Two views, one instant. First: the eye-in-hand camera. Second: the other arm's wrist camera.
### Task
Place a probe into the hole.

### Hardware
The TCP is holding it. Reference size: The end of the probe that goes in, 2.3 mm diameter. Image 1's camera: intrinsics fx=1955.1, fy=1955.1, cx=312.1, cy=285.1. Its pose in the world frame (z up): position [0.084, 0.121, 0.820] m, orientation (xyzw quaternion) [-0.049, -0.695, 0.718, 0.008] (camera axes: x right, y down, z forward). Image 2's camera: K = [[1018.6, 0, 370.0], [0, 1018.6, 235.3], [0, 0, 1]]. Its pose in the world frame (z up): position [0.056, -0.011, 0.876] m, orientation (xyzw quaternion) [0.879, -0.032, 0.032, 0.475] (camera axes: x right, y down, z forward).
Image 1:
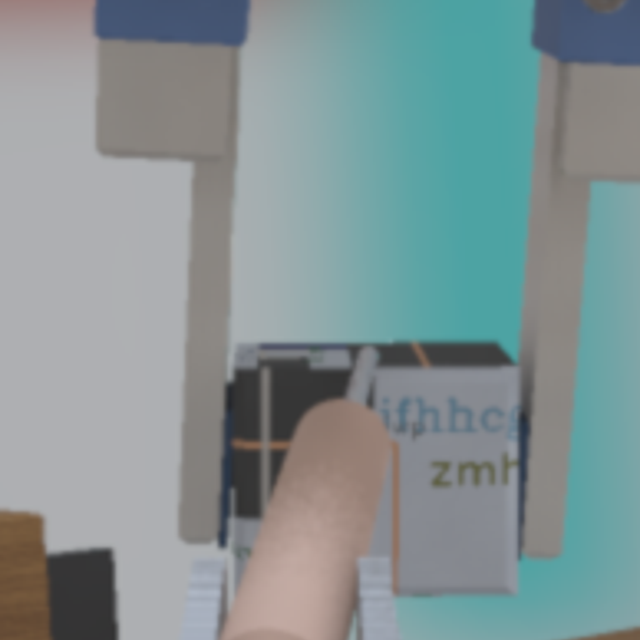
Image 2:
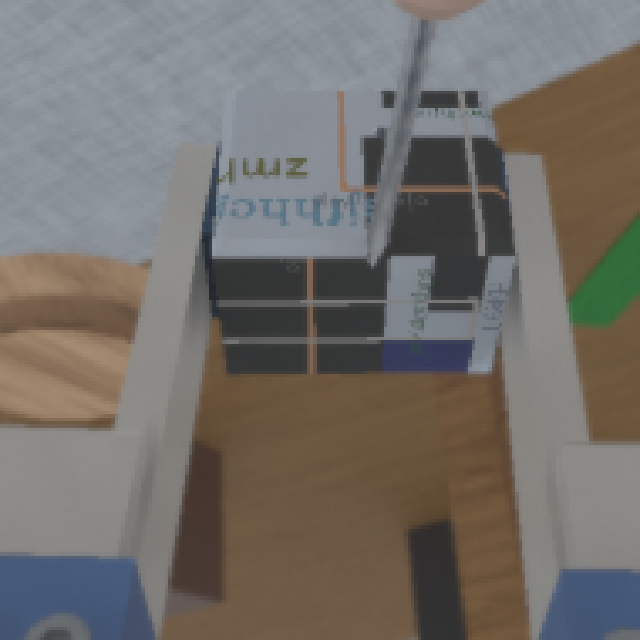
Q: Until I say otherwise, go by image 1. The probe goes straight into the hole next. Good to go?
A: No. Tilt the probe's back end 8° right and 10° up in the image, pivoting on its leading end. Move the probe 3 mm left and 21 mm down in the image. Then push it straight in.
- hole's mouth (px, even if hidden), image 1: x=348, y=523
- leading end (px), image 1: x=371, y=347
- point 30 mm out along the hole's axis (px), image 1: x=358, y=588
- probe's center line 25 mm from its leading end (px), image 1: x=349, y=420
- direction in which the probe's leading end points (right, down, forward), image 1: [0.12, -0.27, 0.96]
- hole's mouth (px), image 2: x=387, y=133
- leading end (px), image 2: x=371, y=266
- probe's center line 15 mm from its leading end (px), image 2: x=396, y=150
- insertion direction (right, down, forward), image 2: [-0.03, 0.65, 0.76]
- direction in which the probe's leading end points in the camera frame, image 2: [-0.16, 0.77, 0.62]
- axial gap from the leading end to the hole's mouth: 0 mm
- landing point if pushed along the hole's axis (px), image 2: x=371, y=267
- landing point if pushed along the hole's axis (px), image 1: x=371, y=346
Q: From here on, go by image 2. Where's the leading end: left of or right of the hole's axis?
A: left
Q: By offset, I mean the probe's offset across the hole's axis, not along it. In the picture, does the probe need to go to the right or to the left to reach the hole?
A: It needs to go to the right.
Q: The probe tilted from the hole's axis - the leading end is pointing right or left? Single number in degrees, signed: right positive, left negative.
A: -7
